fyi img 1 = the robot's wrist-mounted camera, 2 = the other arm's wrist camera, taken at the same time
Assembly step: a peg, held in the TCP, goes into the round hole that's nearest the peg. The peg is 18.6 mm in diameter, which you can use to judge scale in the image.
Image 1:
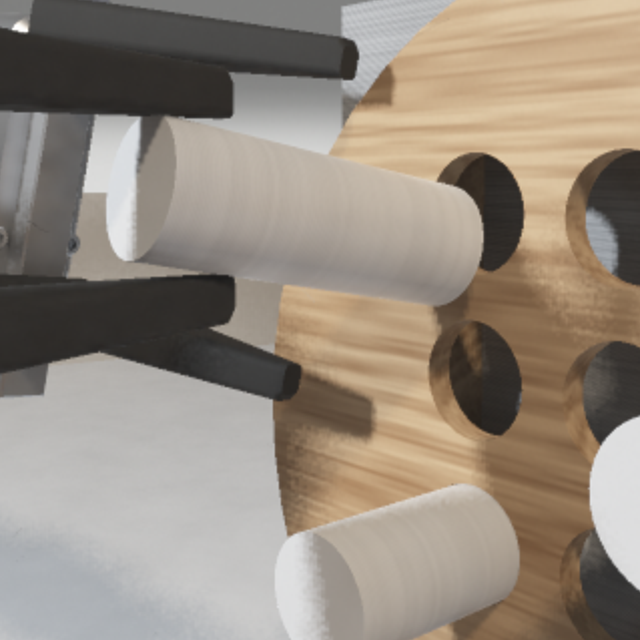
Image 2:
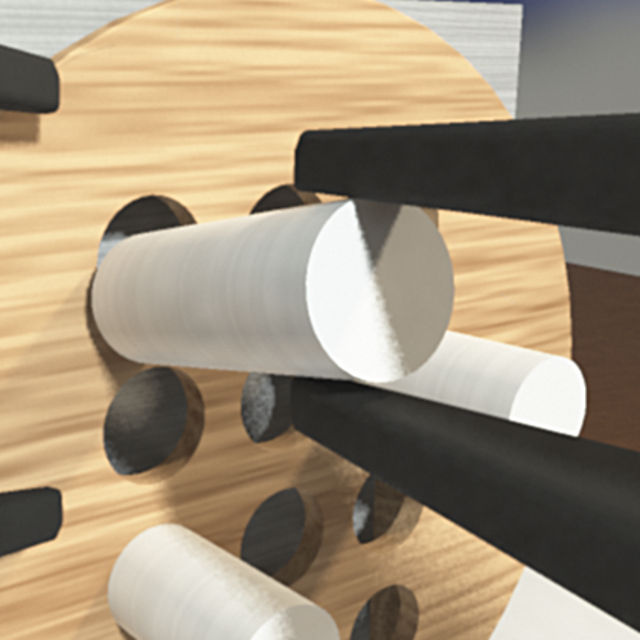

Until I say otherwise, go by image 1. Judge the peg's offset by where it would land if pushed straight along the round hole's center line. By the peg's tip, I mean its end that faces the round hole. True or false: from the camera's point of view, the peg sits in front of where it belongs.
False

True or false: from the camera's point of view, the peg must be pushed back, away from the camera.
False

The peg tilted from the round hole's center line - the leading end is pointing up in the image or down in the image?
Down

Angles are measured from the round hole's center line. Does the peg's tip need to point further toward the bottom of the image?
No

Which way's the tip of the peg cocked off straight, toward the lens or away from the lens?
Toward

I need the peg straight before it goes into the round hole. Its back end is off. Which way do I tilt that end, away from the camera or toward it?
Toward the camera.
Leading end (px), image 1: [438, 245]
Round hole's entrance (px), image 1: [474, 213]
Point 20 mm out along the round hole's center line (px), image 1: [380, 217]
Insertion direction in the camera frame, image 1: [0.76, -0.05, 0.65]
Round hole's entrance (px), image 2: [152, 258]
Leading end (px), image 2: [151, 298]
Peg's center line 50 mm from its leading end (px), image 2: [380, 288]
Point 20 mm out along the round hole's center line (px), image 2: [235, 277]
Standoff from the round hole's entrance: 4.5 mm
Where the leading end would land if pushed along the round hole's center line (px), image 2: [134, 293]
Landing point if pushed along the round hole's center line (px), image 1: [458, 244]

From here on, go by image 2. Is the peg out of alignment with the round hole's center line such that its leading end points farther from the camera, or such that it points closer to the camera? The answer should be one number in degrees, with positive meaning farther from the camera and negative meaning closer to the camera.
8

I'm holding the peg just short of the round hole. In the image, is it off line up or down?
down

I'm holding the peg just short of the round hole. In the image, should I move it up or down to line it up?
up
